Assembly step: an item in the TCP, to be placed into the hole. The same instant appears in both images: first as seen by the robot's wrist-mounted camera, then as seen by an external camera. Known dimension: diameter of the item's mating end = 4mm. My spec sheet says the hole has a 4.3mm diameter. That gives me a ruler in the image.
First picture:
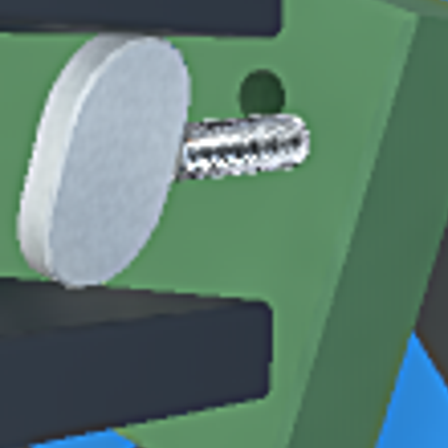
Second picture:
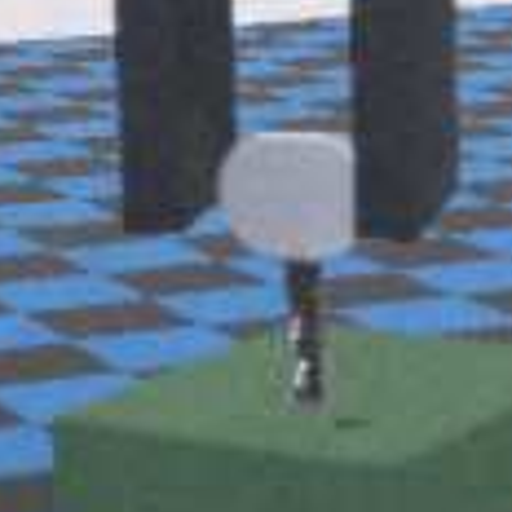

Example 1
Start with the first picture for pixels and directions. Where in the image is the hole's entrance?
(261, 97)

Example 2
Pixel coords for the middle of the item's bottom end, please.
(288, 140)

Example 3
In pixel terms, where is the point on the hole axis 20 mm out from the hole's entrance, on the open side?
(91, 93)

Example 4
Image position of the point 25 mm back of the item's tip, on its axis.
(65, 163)

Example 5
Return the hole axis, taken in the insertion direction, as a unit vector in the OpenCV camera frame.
[0.54, 0.03, 0.84]

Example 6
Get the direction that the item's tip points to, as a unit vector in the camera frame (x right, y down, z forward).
[0.54, -0.02, 0.84]

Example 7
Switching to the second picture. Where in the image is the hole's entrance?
(353, 423)

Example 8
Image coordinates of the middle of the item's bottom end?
(312, 402)

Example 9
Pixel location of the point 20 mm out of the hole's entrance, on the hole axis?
(350, 228)

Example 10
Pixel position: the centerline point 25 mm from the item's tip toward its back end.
(295, 154)

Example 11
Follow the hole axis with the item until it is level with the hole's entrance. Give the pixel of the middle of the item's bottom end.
(312, 434)

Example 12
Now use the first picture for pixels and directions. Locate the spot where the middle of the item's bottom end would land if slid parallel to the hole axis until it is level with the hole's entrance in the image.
(313, 140)

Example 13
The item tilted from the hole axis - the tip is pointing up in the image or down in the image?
up

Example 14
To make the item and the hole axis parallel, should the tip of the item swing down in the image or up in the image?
down

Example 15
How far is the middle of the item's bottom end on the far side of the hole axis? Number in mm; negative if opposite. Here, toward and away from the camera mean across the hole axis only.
-5

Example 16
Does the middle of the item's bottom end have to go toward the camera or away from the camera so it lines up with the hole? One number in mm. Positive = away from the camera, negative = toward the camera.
+5

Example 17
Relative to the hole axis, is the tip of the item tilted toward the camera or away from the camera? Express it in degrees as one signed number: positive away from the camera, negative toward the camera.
0

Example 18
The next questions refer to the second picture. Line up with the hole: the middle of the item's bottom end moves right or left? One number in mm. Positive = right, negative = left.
+4

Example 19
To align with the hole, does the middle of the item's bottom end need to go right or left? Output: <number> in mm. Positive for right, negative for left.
+4

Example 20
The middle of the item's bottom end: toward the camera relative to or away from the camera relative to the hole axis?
toward
